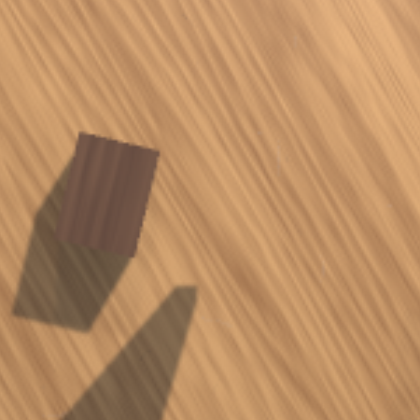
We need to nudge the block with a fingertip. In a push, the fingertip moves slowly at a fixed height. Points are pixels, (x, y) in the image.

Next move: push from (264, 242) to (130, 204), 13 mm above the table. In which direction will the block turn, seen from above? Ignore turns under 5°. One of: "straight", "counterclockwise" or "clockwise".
straight
